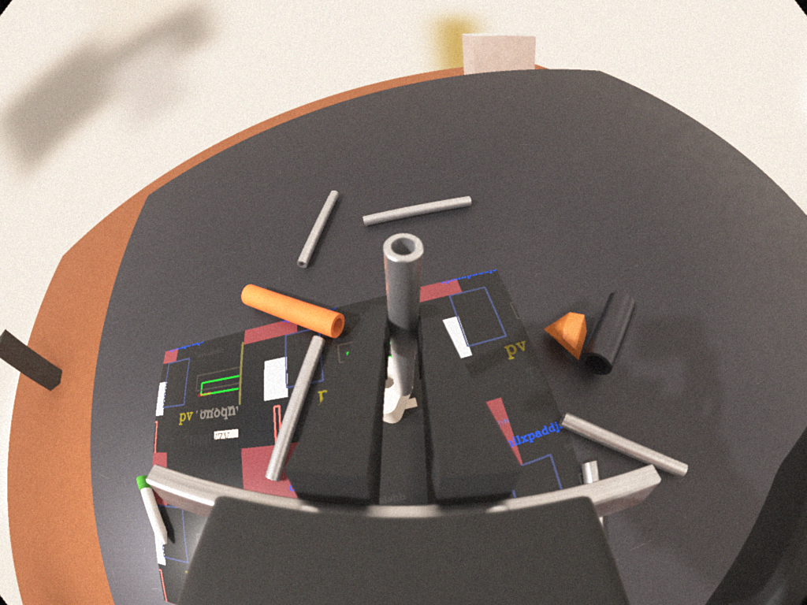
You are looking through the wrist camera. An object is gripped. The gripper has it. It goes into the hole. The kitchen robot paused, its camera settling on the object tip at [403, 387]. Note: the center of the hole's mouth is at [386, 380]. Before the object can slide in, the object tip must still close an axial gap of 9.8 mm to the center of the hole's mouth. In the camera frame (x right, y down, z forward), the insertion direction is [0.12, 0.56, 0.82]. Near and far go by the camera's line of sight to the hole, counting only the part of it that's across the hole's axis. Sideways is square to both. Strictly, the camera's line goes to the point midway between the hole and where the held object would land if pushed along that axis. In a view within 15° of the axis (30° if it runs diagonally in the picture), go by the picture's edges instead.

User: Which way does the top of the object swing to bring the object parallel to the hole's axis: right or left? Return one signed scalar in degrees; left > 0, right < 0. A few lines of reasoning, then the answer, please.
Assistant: Leading end at [403, 387]
50 mm back along its center line: [403, 355]
If it were straight, that would be at [390, 354]
The difference has a component of 11.2 px right
At about 2.06 px/mm, that's 11.2 / 2.06 = 5.4 mm
Its top leans asin(5.4 / 50) = 6° that way, so its leading end points left
So: 6

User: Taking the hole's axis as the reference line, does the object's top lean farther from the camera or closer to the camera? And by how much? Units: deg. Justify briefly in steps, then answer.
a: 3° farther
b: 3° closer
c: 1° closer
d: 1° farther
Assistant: Leading end at [403, 387]
50 mm back along its center line: [403, 355]
If it were straight, that would be at [390, 354]
The difference has a component of 5.4 px closer to the camera
At about 1.84 px/mm, that's 5.4 / 1.84 = 2.9 mm
Its top leans asin(2.9 / 50) = 3° that way, so its leading end points farther from the camera
So: b

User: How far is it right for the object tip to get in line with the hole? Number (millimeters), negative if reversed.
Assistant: -8.4

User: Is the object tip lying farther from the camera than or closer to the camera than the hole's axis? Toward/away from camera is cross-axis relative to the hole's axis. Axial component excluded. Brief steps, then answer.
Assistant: Leading end at [403, 387], hole at [386, 380]
Gap along the axis ≈ 9.8 mm
Pushed straight in, it lands at [405, 392]
Its miss has a component of 18.4 px closer to the camera
Scale that way ≈ 1.39 px/mm
Offset = 18.4 / 1.39 = 13.2 mm
So: closer
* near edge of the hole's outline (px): [389, 388]
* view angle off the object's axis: 18°
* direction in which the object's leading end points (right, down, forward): [0.00, 0.55, 0.83]
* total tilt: 7°
